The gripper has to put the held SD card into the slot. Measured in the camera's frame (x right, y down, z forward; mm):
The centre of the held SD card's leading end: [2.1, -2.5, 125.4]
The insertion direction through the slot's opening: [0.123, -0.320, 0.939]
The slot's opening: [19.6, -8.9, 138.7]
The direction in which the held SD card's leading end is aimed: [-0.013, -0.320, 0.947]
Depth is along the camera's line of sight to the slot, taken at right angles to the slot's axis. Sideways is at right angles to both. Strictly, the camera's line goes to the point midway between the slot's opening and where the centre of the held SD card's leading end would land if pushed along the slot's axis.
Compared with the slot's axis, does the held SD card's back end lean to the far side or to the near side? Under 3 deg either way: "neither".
neither
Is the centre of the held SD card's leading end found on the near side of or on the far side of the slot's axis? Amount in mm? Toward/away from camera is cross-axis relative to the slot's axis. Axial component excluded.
4 mm to the far side
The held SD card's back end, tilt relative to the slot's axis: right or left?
right
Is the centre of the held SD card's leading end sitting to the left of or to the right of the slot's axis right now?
left
